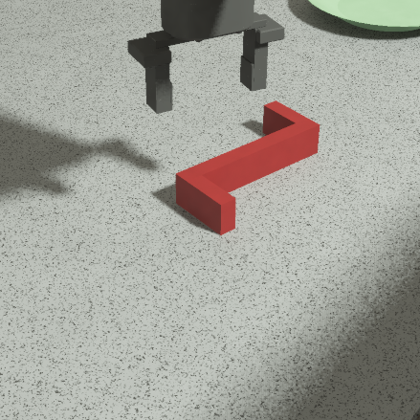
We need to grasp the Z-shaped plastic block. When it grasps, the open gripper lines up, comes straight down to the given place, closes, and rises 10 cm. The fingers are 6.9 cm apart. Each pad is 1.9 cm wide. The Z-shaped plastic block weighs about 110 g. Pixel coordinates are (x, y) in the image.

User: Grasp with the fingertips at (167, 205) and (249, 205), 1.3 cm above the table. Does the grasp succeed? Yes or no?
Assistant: Yes
